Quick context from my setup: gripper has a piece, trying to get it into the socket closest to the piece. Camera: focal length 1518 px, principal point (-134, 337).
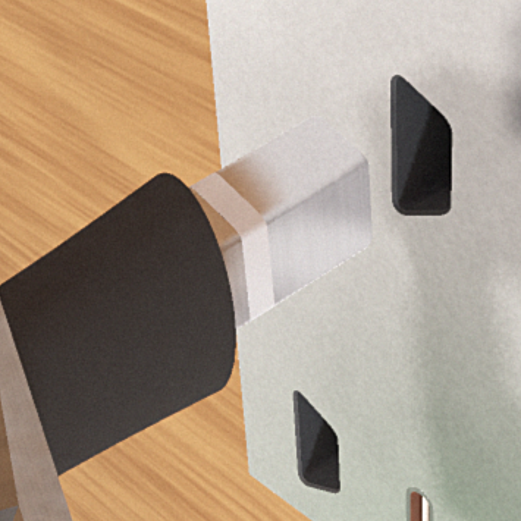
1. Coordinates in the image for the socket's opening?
(420, 156)
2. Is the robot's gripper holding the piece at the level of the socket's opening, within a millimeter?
no
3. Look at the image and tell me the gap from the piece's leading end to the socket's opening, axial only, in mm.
12
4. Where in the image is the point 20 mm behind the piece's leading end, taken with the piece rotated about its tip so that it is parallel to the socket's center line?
(167, 292)
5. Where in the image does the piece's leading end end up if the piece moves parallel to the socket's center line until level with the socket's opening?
(441, 136)
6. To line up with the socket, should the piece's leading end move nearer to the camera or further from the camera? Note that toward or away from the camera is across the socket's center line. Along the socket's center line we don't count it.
further
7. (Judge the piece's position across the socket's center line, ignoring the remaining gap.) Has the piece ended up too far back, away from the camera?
No
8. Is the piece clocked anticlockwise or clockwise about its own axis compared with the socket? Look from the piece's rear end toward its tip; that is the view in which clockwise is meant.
anticlockwise
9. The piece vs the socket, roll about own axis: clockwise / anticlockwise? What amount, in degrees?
2.0 deg anticlockwise
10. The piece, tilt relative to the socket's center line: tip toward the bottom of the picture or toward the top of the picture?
up
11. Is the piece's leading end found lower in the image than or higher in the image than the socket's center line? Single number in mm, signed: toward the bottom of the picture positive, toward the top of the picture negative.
-1
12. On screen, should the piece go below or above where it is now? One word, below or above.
below
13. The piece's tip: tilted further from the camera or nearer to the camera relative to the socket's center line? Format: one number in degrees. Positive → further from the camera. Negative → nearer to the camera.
2.1
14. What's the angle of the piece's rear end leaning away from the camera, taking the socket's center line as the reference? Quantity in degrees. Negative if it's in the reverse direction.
-2.1
